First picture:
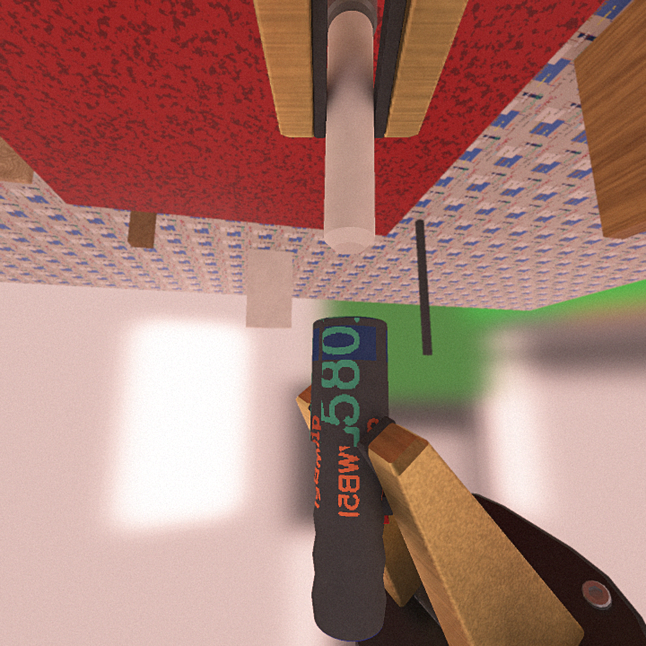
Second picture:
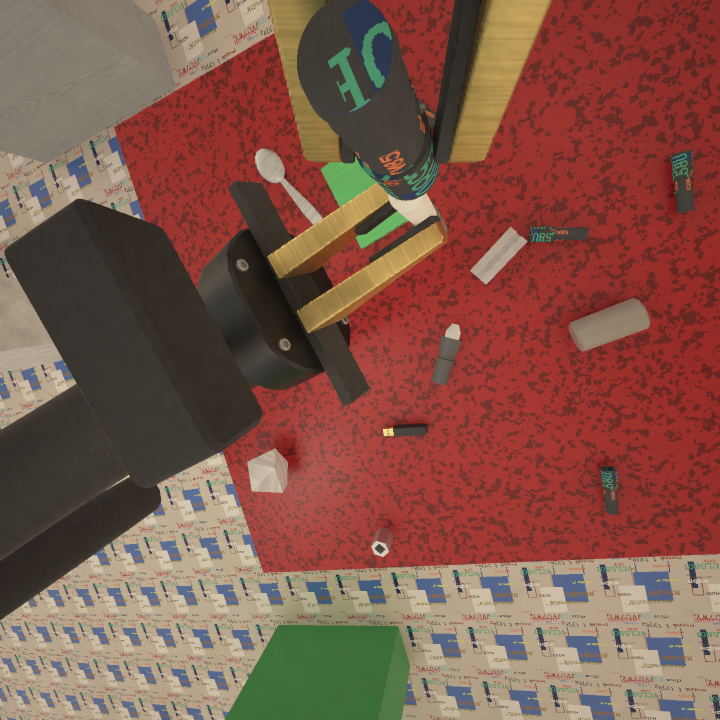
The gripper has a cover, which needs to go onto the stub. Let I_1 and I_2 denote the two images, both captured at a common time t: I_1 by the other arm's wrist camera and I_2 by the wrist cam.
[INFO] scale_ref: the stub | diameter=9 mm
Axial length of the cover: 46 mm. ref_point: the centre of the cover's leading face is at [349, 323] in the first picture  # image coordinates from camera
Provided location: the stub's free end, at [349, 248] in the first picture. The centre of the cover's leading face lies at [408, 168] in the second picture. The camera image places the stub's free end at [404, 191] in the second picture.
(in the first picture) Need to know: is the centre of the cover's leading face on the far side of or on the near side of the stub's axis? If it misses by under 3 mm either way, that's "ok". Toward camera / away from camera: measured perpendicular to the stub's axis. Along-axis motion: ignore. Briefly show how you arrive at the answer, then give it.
The first picture: leading end at [349, 323], stub at [349, 248]
The second picture: leading end at [408, 168], stub at [404, 191]
Let g be the gap along the axis, d the offset away from the first picture's camera, and s the offset to the right in the first picture
s ≈ 0.2 mm
In the first picture it looks 13.1 mm out along the axis: 0.92 g + 0.39 d = 13.1
In the second picture it looks 3.7 mm across the axis (right is positive): 0.99 d + 0.13 s = 3.7
Solving: g = 12.7 mm, d = 3.7 mm
Answer: far side
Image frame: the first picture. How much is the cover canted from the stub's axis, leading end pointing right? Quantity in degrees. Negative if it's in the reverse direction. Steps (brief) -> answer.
Leading end at [349, 323]
30 mm back along its center line: [348, 504]
If it were straight, that would be at [348, 504]
The difference has a component of 0.0 px right
At about 6.15 px/mm, that's 0.0 / 6.15 = 0.0 mm
Its tail end leans asin(0.0 / 30) = 0° that way
Answer: 0
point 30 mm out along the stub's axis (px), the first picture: [348, 425]
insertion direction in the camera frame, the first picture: [0.02, -0.98, 0.19]
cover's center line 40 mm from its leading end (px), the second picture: [358, 83]
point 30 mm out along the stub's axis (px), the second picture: [377, 158]
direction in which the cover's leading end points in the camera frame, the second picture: [0.27, -0.22, 0.94]
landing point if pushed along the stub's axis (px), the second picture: [416, 181]
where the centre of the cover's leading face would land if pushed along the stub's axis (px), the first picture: [350, 256]
